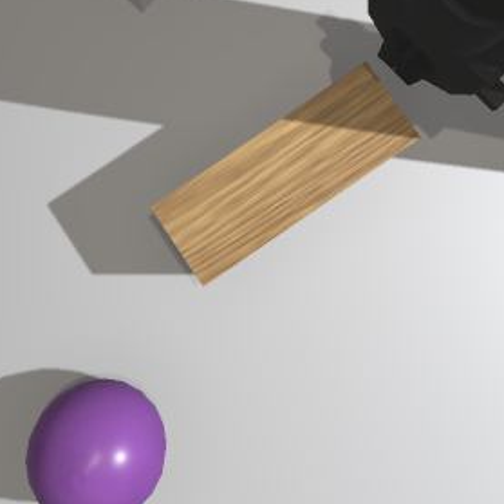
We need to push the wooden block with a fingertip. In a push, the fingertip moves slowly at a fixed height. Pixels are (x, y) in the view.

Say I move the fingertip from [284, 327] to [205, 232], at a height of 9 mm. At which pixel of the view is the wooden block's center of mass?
[282, 176]

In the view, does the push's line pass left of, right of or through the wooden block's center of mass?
Left of it

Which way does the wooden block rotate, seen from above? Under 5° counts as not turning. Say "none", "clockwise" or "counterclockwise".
clockwise
